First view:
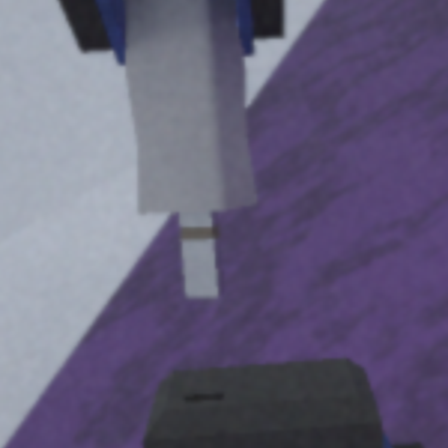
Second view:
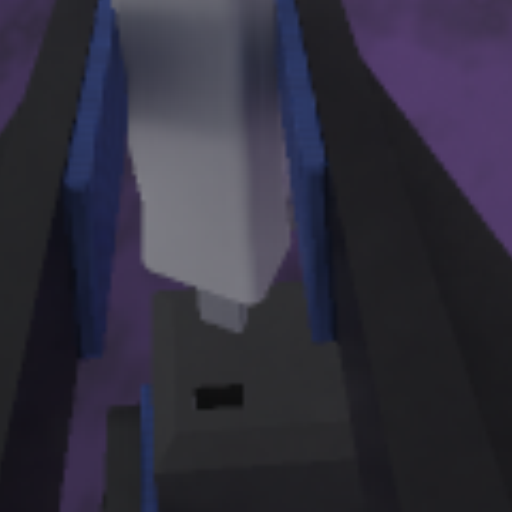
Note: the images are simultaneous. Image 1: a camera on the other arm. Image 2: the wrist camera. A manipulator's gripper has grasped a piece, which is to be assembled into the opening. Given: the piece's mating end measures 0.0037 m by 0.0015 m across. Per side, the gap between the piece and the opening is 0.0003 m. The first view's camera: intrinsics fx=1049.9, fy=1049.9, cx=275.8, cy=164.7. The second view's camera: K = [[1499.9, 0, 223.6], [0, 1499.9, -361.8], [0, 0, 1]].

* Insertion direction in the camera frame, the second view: [0.05, 0.82, 0.57]
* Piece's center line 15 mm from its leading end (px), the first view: (192, 147)
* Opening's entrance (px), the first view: (203, 397)
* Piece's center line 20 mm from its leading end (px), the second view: (208, 150)
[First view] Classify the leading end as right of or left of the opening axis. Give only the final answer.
Right
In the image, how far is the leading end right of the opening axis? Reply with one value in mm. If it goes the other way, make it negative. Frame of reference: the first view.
1.1
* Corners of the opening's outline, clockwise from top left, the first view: (183, 395), (224, 392), (224, 399), (182, 402)
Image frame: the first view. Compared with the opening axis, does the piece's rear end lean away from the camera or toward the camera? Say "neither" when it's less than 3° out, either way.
Away
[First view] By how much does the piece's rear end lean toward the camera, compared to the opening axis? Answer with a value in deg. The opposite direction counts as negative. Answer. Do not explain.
-5
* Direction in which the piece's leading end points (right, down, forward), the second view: [0.06, 0.87, 0.49]
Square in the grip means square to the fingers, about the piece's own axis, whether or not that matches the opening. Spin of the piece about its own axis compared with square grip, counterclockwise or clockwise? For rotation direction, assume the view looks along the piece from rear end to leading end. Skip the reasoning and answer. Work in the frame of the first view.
Clockwise
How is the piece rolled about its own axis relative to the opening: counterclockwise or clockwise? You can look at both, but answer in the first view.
Clockwise
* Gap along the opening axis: 10.3 mm
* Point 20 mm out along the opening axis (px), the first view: (187, 202)
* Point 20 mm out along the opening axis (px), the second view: (206, 261)
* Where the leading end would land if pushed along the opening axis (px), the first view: (214, 393)
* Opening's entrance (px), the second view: (218, 396)
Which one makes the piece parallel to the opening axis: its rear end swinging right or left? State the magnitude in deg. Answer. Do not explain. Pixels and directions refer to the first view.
0°
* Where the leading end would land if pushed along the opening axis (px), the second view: (229, 386)
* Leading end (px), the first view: (205, 295)
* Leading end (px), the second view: (224, 319)
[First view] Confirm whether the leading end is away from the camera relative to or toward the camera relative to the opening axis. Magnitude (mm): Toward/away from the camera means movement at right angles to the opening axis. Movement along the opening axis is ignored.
0.8 mm away
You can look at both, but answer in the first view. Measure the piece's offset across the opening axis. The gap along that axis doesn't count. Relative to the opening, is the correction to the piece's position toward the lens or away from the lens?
Toward the lens
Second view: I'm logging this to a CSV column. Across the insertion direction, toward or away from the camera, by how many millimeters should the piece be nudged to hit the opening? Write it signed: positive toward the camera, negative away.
0.8
